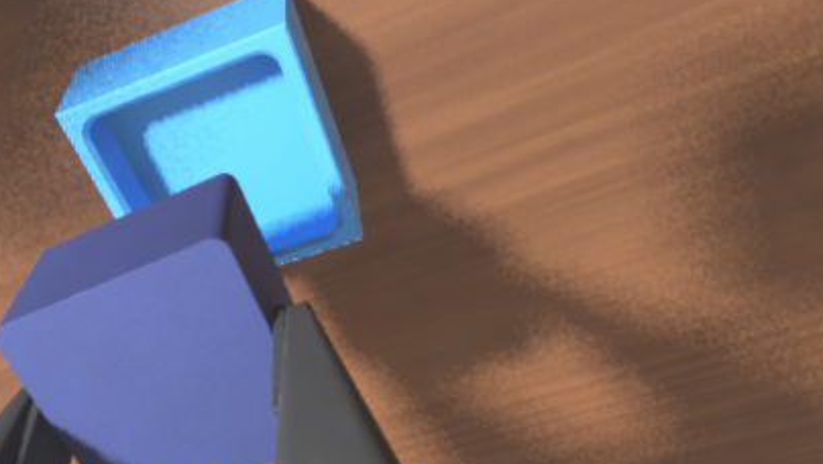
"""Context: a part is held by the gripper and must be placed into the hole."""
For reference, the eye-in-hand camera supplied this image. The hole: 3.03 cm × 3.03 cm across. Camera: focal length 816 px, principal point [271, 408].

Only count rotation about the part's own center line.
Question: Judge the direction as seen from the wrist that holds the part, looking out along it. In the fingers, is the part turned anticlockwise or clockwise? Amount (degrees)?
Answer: anticlockwise, 3°

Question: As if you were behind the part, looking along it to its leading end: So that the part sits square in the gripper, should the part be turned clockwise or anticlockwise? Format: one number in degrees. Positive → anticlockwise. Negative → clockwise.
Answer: -3
